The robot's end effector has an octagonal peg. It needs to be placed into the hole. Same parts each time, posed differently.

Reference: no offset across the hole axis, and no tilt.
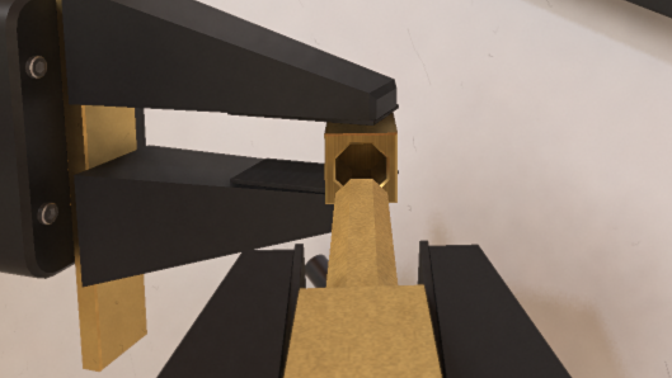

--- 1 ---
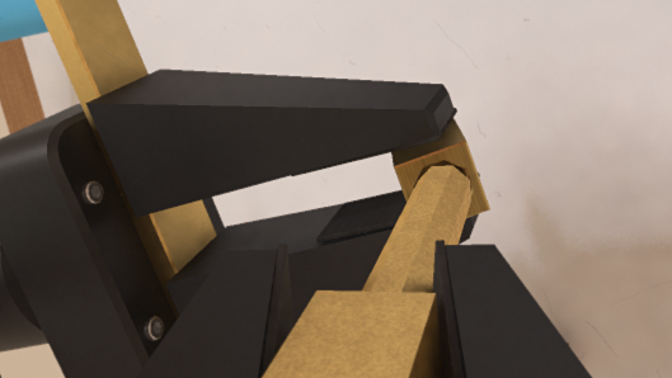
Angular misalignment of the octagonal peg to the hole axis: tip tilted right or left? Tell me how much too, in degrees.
16° right
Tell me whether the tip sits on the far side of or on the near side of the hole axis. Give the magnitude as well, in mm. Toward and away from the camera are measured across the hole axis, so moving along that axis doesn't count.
4.0 mm to the near side
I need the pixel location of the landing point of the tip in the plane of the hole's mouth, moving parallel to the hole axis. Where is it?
(438, 168)
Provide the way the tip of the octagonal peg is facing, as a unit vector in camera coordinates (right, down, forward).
[0.20, -0.22, 0.95]
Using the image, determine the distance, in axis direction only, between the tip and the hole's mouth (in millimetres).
11.5
